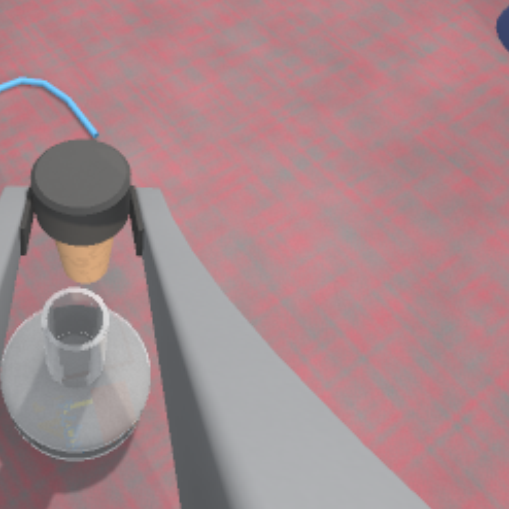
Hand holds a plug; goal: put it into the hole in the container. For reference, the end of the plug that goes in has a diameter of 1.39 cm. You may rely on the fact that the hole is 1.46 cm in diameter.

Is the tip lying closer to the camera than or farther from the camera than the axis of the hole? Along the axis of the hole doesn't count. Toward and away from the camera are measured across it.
Farther

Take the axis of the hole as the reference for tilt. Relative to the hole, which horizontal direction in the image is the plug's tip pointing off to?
Right

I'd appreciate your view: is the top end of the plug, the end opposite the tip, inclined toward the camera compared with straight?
No

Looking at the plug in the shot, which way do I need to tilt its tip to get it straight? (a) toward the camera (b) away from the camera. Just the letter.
b

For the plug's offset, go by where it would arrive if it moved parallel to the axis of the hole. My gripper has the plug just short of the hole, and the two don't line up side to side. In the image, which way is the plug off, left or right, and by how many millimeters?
Right, 2.4 mm

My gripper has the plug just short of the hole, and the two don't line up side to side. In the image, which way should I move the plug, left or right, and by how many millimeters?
Left, 2.4 mm

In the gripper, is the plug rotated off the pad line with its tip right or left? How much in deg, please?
Right, 2°
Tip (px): (85, 263)
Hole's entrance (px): (75, 318)
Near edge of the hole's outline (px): (74, 345)
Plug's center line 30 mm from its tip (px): (81, 179)
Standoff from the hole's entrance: 20.3 mm
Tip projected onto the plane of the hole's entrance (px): (84, 299)
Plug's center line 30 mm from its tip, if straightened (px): (87, 191)
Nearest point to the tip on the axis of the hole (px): (74, 284)
